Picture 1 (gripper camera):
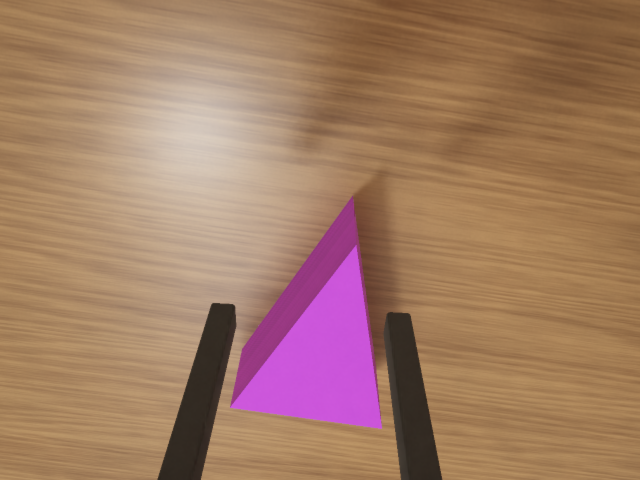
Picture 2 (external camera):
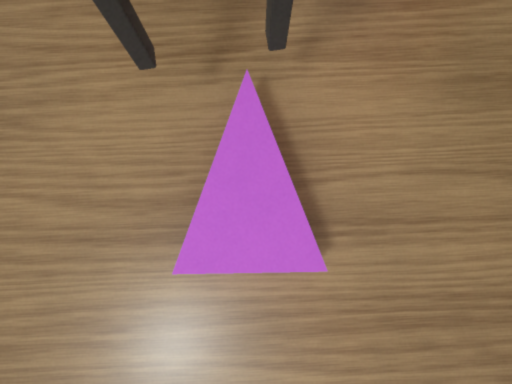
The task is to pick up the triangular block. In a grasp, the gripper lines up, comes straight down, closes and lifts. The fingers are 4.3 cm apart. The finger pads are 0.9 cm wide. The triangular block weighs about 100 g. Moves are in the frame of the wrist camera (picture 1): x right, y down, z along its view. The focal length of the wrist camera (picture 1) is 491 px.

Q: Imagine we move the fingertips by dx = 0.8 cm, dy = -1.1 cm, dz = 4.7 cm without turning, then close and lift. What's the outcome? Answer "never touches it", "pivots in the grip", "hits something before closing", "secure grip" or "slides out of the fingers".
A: secure grip

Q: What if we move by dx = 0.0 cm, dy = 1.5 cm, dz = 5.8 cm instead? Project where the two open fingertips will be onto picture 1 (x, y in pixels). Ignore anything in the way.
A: (260, 330) and (366, 335)

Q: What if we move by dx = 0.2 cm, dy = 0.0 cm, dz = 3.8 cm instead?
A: (258, 299) and (376, 305)
